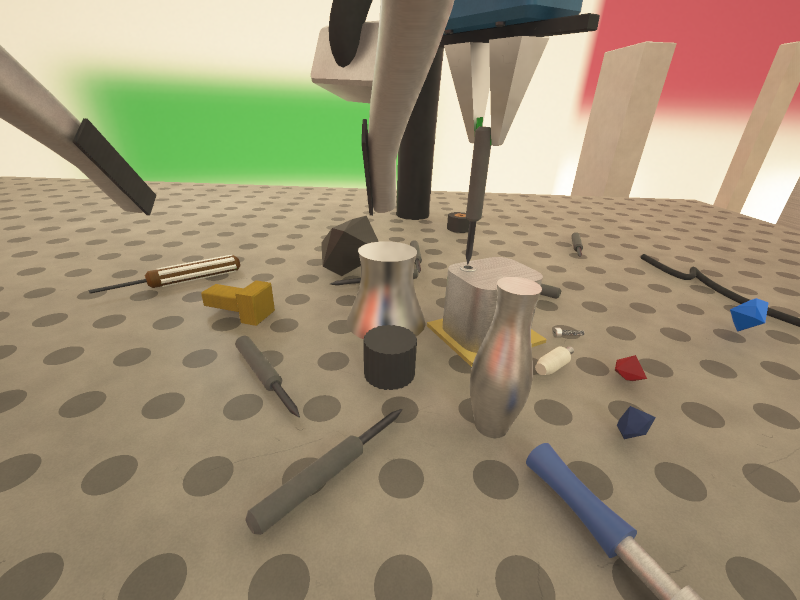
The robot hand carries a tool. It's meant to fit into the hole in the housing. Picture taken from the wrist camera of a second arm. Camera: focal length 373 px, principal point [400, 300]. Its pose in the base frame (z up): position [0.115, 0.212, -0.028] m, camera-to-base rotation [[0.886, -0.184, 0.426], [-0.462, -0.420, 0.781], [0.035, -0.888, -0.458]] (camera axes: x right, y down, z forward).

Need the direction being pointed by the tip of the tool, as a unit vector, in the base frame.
[0.00, 0.00, -1.00]

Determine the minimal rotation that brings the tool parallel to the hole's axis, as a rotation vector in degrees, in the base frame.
[0, 0, 0]

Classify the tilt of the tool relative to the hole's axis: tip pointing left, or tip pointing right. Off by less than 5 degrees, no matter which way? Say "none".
none

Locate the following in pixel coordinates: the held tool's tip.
[467, 264]

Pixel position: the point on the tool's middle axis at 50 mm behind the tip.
[476, 192]

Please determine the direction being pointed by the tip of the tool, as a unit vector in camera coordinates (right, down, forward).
[-0.03, 0.89, 0.46]

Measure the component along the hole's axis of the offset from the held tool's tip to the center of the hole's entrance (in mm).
2.0 mm

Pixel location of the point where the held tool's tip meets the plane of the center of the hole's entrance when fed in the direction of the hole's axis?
[467, 267]

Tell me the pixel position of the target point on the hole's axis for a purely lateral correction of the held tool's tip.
[468, 264]

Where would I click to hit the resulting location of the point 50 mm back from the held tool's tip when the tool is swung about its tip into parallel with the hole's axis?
[476, 192]
